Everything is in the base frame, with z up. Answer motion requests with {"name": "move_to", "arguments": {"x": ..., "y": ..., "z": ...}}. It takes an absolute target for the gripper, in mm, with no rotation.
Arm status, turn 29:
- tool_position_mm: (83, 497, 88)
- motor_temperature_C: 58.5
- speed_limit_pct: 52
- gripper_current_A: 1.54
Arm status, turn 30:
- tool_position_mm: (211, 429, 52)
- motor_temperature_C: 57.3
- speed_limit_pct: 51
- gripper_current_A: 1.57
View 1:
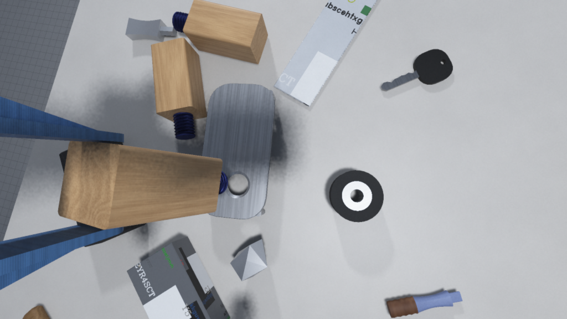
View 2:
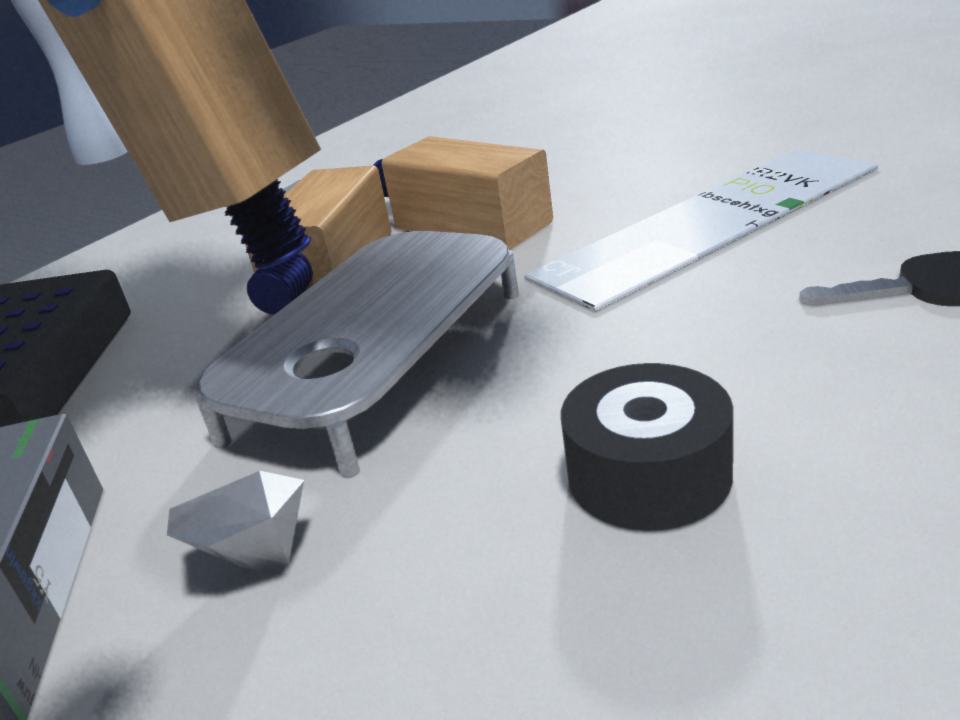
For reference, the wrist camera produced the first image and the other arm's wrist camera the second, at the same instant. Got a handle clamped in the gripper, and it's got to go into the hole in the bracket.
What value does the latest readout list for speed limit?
51%
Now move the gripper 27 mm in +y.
{"name": "move_to", "arguments": {"x": 211, "y": 456, "z": 52}}
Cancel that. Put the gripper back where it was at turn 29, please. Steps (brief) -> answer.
Now at (211, 429, 52)
Move by (-128, 68, 36)
x: 211 - 128 = 83
y: 429 + 68 = 497
z: 52 + 36 = 88
=> {"name": "move_to", "arguments": {"x": 83, "y": 497, "z": 88}}
